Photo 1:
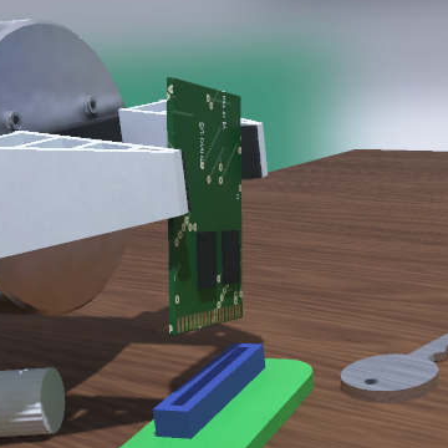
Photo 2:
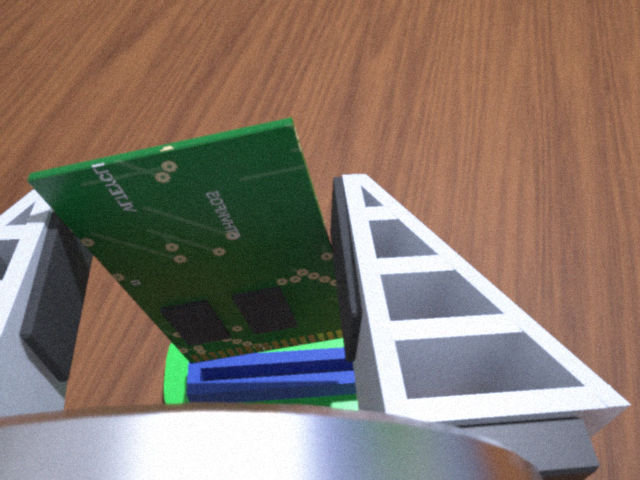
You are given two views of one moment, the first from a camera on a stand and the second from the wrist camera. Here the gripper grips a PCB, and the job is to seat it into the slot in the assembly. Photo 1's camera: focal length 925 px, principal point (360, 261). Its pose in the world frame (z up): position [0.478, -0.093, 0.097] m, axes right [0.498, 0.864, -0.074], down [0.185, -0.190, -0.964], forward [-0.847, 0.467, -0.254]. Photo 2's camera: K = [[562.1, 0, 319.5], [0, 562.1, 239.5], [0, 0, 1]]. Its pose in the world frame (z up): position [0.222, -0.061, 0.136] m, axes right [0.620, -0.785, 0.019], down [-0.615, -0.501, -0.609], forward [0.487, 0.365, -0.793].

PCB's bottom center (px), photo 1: (208, 325)
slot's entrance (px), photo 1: (212, 374)
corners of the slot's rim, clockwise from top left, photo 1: (169, 405), (237, 347), (249, 347), (182, 405)
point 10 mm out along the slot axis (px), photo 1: (207, 337)
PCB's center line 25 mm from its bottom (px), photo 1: (207, 228)
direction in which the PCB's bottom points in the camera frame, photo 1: [0.00, 1.00, 0.05]
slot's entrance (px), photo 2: (284, 369)
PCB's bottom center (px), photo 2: (273, 347)
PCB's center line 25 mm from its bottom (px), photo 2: (238, 287)
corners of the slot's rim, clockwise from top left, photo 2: (200, 368), (365, 356), (367, 369), (199, 381)
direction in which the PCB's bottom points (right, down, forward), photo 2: [0.20, 0.59, 0.78]
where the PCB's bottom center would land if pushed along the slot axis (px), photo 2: (275, 371)
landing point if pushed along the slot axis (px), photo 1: (214, 371)
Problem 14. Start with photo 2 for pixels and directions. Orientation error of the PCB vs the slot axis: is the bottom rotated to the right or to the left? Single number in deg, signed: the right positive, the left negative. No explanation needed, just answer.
12
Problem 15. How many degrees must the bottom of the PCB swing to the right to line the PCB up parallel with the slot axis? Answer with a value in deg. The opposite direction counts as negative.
-12
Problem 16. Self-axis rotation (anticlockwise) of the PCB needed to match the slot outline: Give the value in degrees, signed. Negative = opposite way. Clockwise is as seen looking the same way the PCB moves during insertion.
0
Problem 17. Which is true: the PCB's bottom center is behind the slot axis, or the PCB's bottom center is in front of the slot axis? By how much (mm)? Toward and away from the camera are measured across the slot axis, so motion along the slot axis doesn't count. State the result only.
in front, 0.4 mm
